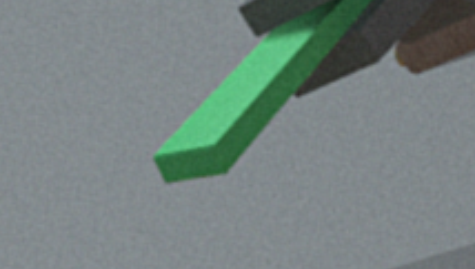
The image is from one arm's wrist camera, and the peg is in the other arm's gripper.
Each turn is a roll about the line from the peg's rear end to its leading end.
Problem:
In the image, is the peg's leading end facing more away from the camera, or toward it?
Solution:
Toward
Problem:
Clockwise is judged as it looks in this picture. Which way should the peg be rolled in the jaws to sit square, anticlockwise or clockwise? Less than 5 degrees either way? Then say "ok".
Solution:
Anticlockwise
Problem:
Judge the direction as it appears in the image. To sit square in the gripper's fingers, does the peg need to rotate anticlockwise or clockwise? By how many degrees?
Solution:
11 degrees anticlockwise
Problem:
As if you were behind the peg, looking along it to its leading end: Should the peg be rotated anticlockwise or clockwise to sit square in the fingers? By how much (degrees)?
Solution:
11 degrees clockwise
